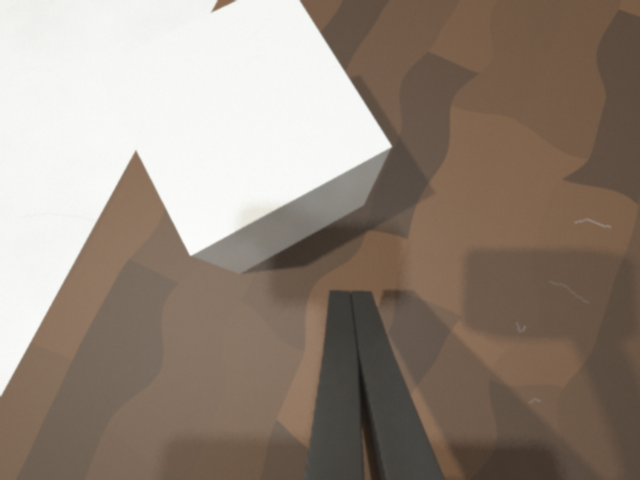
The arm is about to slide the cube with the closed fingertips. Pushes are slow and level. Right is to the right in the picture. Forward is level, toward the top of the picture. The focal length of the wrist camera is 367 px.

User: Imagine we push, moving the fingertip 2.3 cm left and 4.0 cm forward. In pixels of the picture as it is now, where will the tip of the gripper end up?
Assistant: [277, 180]

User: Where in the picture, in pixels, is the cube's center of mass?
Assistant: [258, 151]

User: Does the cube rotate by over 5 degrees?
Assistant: No.
